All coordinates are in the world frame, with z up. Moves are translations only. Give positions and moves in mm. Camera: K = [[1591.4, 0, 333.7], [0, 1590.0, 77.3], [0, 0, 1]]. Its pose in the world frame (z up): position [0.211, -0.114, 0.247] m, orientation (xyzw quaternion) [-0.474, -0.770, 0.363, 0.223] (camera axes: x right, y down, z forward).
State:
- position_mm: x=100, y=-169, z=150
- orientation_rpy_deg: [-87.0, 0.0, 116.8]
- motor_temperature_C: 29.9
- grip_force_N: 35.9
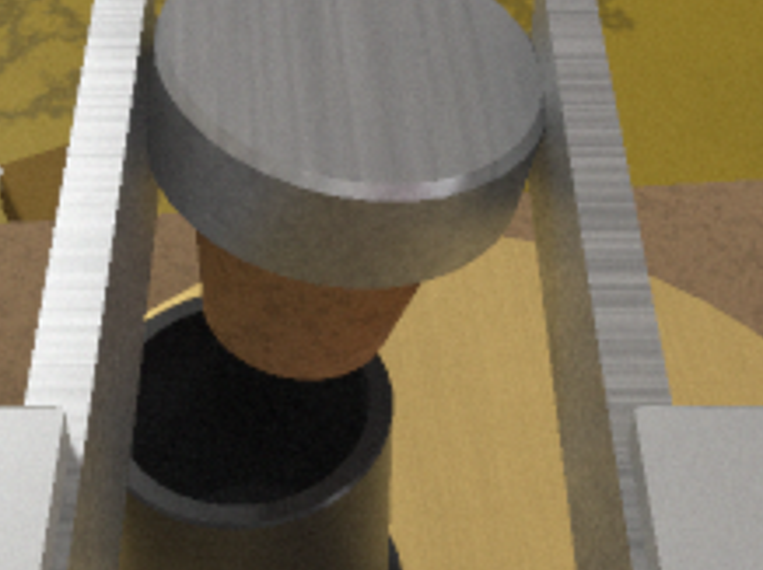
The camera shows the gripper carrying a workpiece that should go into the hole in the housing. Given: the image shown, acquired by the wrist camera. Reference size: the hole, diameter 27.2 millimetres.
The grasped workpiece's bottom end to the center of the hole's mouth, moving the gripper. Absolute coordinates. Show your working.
Now at x=100, y=-169, z=150
Move by x=7, y=-3, z=-10
x: 100 + 7 = 107
y: -169 - 3 = -172
z: 150 - 10 = 140
So: x=107, y=-172, z=140

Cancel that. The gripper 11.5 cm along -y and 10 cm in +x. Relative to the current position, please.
x=100, y=-115, z=0
